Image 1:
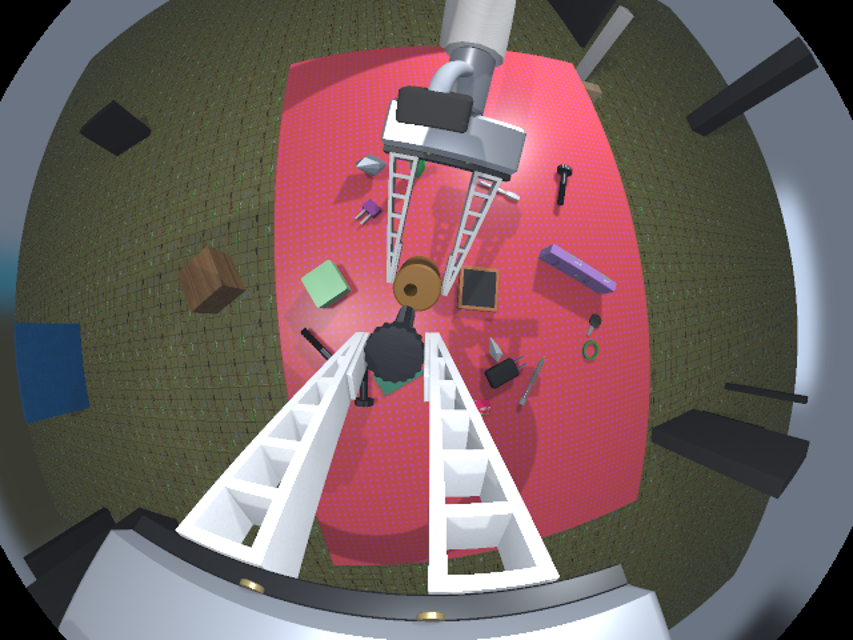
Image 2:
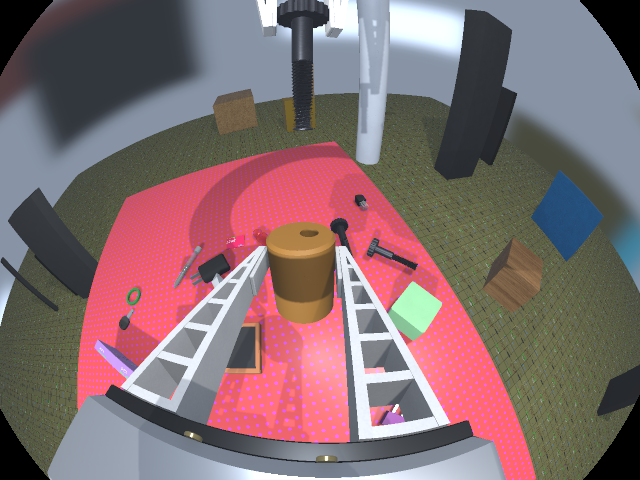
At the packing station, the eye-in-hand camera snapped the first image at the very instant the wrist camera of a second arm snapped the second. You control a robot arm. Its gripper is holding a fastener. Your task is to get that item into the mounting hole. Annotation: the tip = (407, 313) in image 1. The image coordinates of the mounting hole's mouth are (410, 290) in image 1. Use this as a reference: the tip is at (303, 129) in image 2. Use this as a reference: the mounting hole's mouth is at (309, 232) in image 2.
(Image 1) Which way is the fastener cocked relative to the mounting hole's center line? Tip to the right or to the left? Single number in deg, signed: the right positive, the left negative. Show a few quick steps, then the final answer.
Tip at (407, 313)
50 mm back along its center line: (399, 337)
If it were straight, that would be at (400, 342)
The difference has a component of 0.5 px to the left
At about 1.82 px/mm, that's 0.5 / 1.82 = 0.3 mm
Its back end leans asin(0.3 / 50) = 0° that way
Answer: 0
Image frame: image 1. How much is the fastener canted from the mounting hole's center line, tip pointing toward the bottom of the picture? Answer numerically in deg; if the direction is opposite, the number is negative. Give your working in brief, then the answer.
Tip at (407, 313)
50 mm back along its center line: (399, 337)
If it were straight, that would be at (400, 342)
The difference has a component of 5.2 px toward the top of the picture
At about 1.68 px/mm, that's 5.2 / 1.68 = 3.1 mm
Its back end leans asin(3.1 / 50) = 4° that way, so its tip points toward the bottom of the picture
Answer: +4
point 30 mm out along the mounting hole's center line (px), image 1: (408, 299)
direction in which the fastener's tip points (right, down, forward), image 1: [0.03, -0.29, 0.96]
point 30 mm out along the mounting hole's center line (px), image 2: (307, 187)
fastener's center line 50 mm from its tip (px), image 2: (302, 46)
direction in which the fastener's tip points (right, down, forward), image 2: [0.00, 0.85, 0.53]
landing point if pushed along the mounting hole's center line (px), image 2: (306, 232)
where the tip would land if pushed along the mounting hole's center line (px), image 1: (412, 291)
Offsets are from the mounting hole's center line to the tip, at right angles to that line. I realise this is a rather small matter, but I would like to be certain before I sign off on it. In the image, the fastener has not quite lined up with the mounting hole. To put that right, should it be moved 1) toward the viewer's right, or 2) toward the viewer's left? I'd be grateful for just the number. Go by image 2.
1
